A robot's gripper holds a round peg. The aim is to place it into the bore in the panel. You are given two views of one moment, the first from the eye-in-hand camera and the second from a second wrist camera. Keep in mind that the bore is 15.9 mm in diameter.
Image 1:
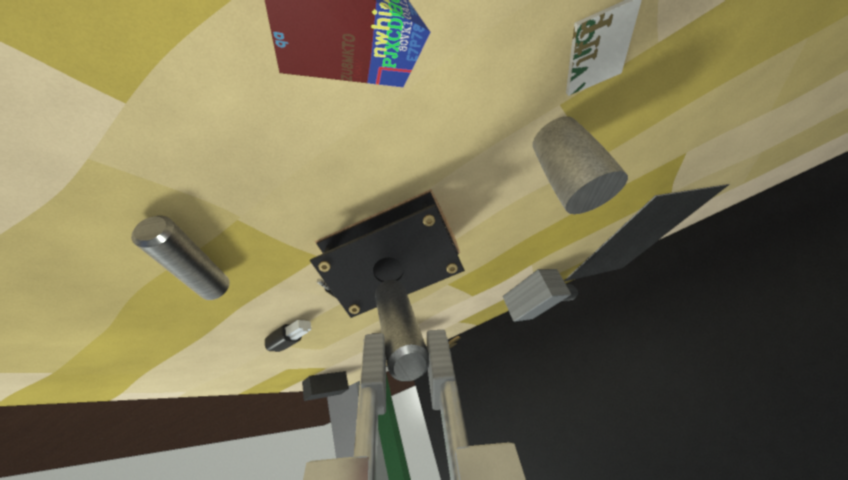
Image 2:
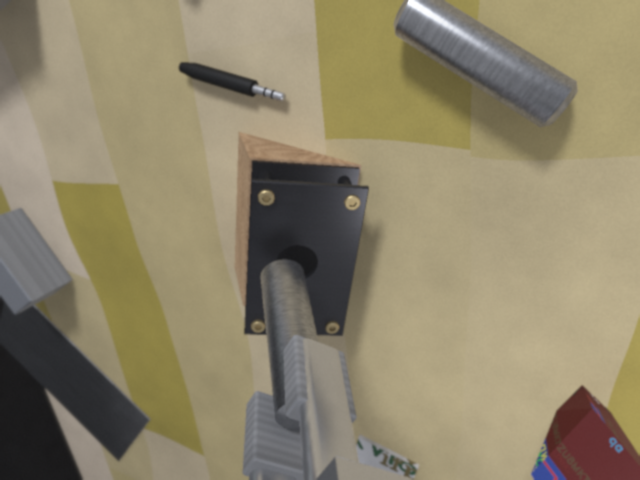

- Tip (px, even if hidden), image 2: (281, 271)
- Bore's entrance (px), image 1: (388, 270)
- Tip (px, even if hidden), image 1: (390, 292)
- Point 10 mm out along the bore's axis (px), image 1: (388, 281)
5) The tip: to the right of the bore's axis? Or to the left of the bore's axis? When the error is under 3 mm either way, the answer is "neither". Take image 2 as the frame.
Left
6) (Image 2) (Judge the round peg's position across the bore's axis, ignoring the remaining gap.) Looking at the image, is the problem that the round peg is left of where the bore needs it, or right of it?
It's left of it.
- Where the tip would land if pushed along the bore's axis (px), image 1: (390, 281)
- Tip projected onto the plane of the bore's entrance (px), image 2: (280, 257)
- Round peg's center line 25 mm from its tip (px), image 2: (290, 327)
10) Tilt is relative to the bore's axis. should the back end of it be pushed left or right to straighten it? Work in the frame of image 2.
left
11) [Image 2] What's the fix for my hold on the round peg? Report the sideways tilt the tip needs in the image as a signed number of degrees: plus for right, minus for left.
3°
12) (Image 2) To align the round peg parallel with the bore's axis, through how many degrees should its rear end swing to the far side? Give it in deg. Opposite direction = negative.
-11
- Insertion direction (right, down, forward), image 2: [-0.11, -0.49, 0.86]
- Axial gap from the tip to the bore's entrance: 9.4 mm
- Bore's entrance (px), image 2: (297, 263)
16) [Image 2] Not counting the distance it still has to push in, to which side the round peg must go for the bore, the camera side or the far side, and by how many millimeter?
To the far side, 3.1 mm.
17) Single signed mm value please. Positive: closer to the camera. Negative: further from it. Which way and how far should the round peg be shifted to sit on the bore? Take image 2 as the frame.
-3.1
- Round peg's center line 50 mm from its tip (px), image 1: (407, 355)
